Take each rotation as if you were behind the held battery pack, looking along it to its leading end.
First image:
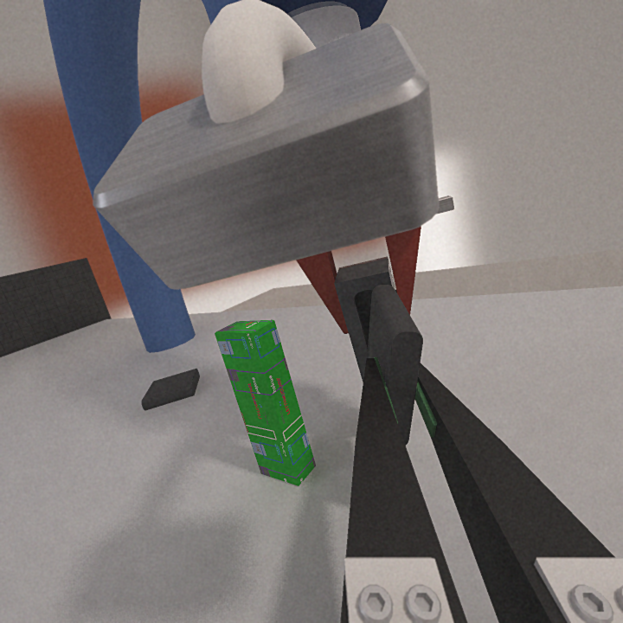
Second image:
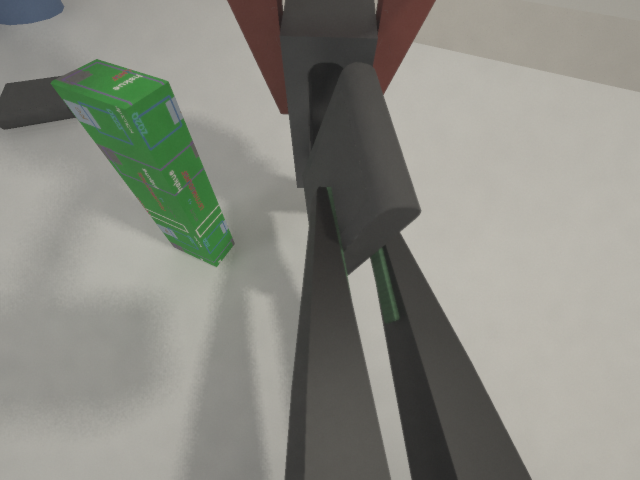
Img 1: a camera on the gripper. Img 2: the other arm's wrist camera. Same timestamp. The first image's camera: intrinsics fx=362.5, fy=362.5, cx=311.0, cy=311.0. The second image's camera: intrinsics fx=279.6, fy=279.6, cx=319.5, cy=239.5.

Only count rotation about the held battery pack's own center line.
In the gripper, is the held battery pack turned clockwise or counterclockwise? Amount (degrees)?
0°
